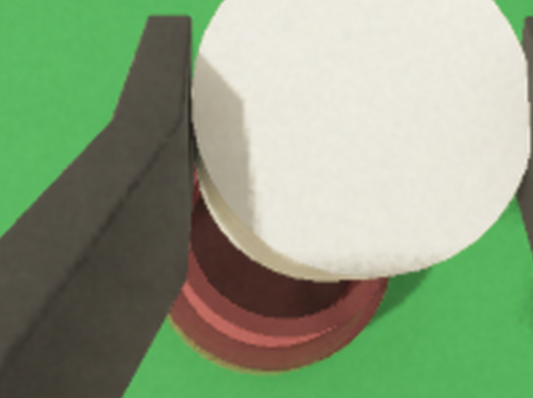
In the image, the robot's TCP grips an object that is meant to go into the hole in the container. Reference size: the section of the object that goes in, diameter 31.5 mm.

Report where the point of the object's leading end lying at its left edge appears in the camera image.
(195, 151)
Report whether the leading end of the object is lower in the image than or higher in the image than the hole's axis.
lower
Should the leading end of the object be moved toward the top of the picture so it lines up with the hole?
yes
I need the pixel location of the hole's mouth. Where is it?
(284, 220)
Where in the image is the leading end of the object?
(320, 153)
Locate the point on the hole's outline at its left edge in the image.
(188, 219)
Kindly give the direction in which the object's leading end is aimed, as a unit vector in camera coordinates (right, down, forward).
[-0.10, 0.28, 0.96]
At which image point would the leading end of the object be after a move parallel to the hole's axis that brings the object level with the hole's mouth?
(278, 233)
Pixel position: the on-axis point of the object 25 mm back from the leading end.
(357, 109)
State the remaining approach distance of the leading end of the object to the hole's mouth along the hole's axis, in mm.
Can't tell exactly when looking along the axis: roughly 64 to 89 mm. A look from the side would help.
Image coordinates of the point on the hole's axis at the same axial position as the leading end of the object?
(328, 135)
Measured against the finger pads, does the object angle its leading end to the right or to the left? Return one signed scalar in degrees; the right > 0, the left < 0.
-5.7
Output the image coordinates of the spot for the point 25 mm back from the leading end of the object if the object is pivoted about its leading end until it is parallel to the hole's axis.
(344, 108)
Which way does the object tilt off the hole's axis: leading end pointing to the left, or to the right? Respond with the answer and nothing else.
left
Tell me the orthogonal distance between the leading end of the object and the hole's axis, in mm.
2.4 mm
